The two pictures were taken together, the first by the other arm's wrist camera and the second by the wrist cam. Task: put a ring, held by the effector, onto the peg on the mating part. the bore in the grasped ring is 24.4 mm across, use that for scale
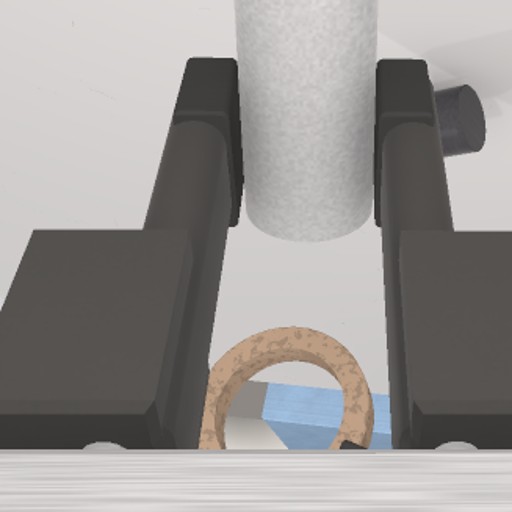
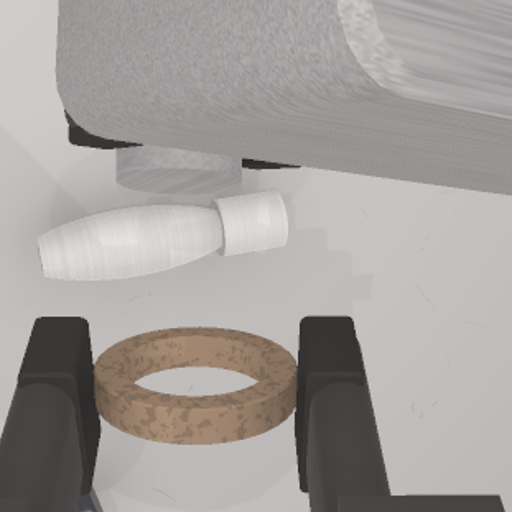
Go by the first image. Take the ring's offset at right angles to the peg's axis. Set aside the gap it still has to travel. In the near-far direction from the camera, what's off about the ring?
It's too near the camera.
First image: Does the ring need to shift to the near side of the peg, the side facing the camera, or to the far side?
far
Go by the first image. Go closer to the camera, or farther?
Farther.
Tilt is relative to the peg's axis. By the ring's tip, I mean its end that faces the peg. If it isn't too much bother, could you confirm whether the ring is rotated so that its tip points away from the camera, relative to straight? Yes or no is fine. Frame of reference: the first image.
No
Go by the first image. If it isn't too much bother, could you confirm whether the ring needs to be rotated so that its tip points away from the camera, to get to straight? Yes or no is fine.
Yes
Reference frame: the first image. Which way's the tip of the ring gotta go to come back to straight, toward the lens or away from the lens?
Away
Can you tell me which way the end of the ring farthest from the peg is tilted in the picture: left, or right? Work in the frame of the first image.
Right
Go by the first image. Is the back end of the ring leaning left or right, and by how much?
Right, 13°
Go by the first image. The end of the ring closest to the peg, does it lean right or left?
It leans left.
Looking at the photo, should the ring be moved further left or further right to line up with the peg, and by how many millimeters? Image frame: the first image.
Further right, 7 mm
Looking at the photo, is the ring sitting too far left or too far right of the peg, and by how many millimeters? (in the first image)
Too far left, 7 mm
